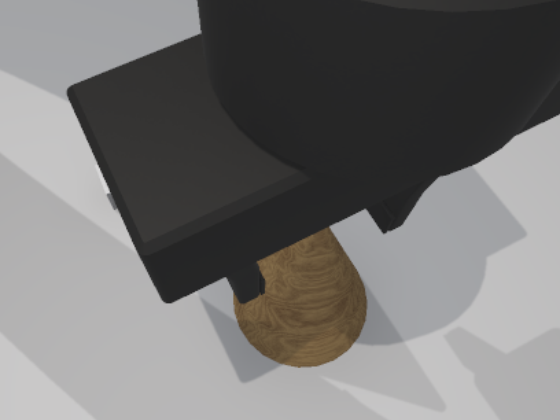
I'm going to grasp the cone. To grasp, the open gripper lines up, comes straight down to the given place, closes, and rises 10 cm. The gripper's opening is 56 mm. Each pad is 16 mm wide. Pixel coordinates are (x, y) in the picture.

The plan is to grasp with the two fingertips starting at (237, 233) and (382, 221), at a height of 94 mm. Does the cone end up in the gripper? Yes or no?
Yes
